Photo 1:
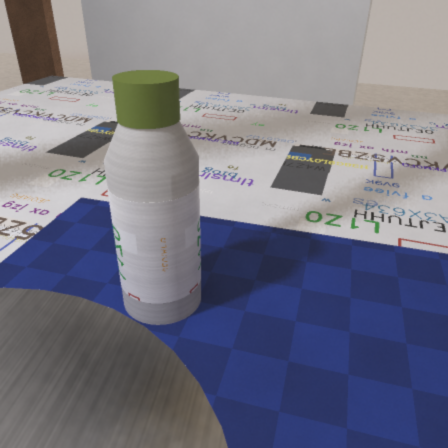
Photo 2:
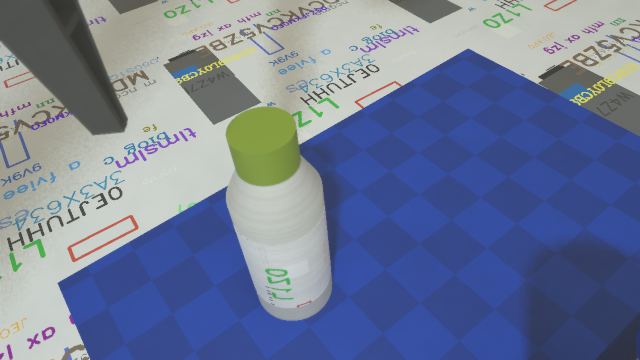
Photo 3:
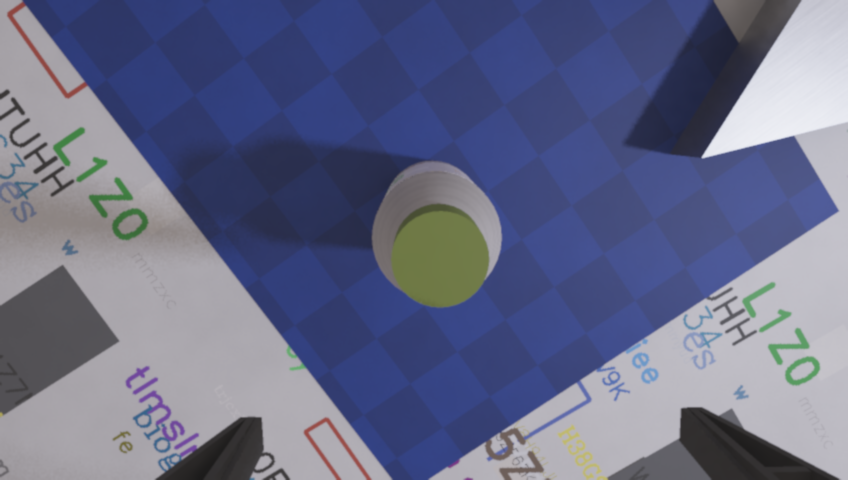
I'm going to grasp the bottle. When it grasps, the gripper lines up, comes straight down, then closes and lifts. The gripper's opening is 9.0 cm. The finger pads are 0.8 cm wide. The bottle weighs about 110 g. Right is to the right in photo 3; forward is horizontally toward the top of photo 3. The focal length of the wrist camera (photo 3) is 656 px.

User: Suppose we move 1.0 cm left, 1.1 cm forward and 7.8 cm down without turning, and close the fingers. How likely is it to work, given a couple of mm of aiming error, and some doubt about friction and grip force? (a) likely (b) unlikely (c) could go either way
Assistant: b

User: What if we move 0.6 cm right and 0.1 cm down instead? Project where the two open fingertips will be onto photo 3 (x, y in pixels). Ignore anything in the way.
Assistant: (291, 430) and (704, 421)

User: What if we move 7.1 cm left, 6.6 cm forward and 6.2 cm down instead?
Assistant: (58, 122) and (367, 116)

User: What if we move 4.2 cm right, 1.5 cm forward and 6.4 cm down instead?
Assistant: (444, 293) and (736, 287)

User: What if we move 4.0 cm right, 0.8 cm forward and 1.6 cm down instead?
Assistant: (447, 370) and (822, 362)

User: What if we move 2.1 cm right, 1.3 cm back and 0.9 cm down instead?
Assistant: (365, 467) and (750, 459)

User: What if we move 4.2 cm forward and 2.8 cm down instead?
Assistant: (282, 221) and (646, 213)

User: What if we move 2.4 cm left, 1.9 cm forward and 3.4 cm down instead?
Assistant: (200, 305) and (543, 297)
